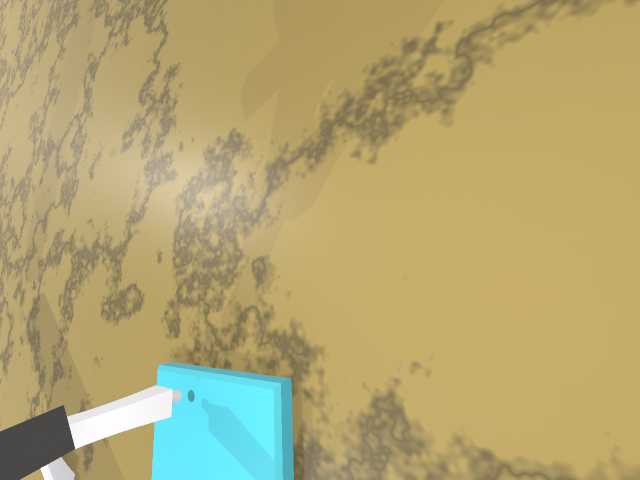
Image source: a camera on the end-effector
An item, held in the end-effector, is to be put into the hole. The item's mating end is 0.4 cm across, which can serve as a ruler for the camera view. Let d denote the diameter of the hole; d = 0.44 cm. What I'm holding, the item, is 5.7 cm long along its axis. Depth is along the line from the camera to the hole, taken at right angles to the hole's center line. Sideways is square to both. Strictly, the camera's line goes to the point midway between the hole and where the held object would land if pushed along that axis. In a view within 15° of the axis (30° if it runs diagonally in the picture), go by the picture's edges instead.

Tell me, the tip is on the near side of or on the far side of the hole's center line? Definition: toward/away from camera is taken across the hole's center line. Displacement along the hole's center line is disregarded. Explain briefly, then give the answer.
Tip at [178, 395], hole at [191, 396]
Gap along the axis ≈ 6.0 mm
Pushed straight in, it lands at [192, 390]
Its miss has a component of 2.2 px to the near side
Scale that way ≈ 1.57 px/mm
Offset = 2.2 / 1.57 = 1.4 mm
Answer: near side

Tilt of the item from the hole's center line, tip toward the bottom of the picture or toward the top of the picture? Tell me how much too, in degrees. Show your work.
Tip at [178, 395]
30 mm back along its center line: [86, 427]
If it were straight, that would be at [86, 427]
The difference has a component of 0.1 px toward the top of the picture
At about 3.64 px/mm, that's 0.1 / 3.64 = 0.0 mm
Its tail end leans asin(0.0 / 30) = 0° that way
Answer: 0°

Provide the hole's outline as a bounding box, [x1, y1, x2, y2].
[187, 390, 194, 402]

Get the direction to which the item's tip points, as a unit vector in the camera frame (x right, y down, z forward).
[0.52, 0.13, 0.84]

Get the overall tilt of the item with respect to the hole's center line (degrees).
0
